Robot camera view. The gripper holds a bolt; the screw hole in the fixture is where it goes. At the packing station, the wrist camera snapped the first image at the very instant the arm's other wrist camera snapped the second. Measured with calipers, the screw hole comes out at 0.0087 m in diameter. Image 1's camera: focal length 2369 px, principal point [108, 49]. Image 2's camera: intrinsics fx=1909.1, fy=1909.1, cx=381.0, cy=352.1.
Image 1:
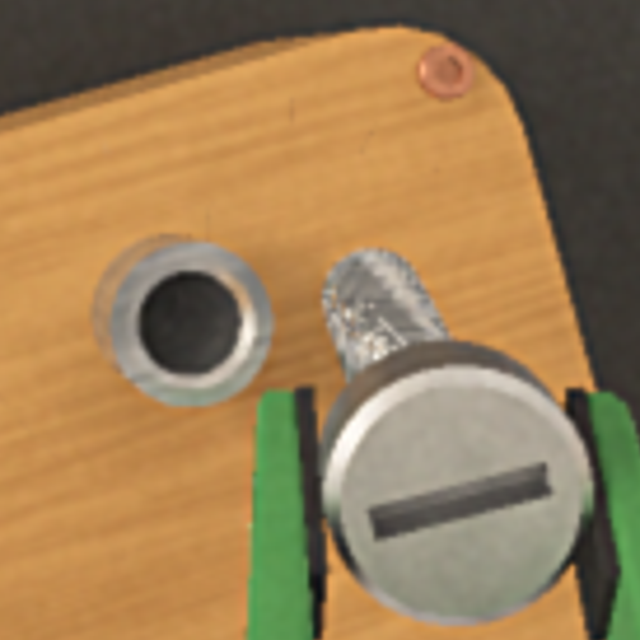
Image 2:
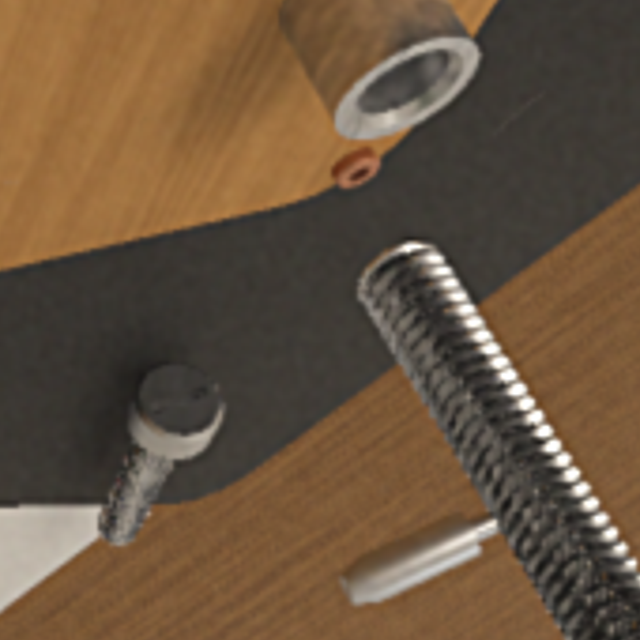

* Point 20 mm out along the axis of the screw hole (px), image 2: [523, 288]
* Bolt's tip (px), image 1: [371, 295]
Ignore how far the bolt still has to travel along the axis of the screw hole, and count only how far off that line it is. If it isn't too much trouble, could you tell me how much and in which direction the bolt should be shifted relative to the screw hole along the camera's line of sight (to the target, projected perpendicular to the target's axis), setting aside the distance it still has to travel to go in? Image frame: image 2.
9.7 mm toward the camera
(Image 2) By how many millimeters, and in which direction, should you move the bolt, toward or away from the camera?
9.7 mm toward the camera
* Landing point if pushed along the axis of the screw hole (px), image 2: [346, 179]
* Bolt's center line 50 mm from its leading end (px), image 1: [457, 493]
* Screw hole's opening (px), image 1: [191, 324]
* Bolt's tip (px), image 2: [397, 271]
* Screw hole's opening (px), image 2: [407, 89]
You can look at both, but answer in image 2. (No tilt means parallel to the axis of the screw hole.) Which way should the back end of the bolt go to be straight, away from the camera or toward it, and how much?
Away from the camera, 12 degrees.
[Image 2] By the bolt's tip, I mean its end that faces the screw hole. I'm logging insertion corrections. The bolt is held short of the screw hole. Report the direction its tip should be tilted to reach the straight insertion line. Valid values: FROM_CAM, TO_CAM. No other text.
TO_CAM
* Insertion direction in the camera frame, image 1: [-0.14, 0.02, 0.99]
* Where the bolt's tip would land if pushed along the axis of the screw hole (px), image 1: [341, 285]
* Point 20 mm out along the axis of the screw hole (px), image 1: [240, 350]
